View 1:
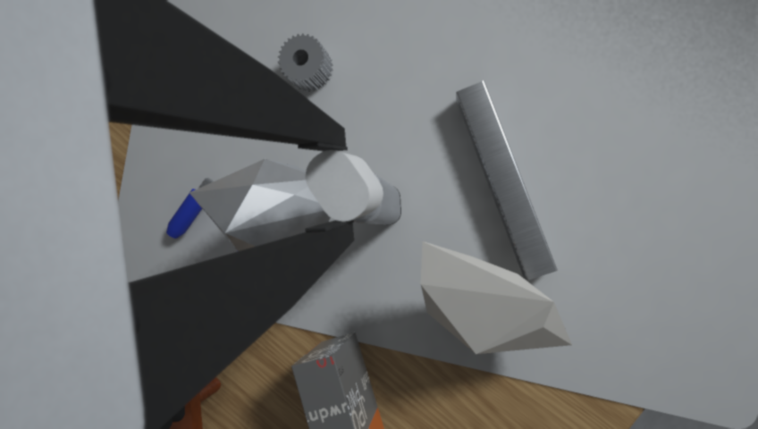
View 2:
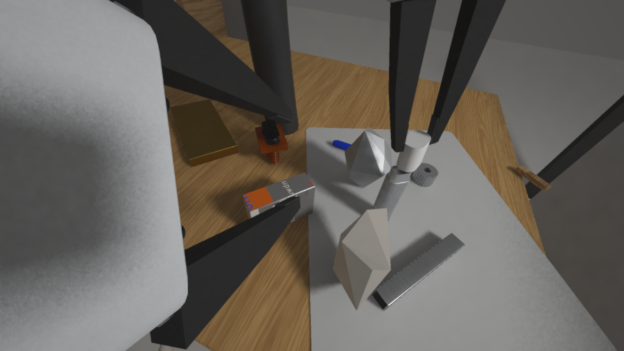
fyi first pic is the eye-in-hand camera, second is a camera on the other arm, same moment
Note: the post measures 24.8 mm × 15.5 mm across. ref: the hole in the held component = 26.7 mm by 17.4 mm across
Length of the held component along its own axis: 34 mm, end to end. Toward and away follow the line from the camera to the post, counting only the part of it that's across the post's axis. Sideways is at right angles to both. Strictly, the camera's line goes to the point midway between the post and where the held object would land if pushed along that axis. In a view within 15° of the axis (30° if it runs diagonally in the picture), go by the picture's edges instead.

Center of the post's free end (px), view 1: [357, 194]
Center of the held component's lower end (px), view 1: [355, 185]
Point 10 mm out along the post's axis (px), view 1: [353, 193]
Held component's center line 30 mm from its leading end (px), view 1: [339, 185]
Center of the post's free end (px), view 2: [401, 169]
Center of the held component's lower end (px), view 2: [408, 163]
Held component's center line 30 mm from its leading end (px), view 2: [416, 141]
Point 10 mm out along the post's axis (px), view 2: [404, 163]
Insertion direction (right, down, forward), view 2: [-0.05, 0.69, 0.72]
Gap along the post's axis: 11.0 mm
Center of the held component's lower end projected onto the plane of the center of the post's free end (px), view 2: [405, 170]
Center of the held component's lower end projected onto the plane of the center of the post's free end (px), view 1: [360, 187]
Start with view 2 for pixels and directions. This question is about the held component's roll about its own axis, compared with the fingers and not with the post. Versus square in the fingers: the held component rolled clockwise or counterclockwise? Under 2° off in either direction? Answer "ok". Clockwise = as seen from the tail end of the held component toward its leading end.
Counterclockwise
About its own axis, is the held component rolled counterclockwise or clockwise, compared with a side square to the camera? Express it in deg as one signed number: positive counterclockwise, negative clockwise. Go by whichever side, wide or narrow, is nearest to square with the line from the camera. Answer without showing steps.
-15
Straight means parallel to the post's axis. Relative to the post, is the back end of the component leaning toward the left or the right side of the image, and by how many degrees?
Toward the left side, 4 degrees
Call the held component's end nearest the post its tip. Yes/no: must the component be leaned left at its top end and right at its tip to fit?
no
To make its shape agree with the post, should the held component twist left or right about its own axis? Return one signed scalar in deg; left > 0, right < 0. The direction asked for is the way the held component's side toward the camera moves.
+32
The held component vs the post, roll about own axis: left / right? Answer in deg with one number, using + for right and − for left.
+32
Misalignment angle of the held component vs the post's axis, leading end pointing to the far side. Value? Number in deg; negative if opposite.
+4
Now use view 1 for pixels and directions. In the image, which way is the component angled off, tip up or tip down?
Tip up
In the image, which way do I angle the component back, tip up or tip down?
Tip down
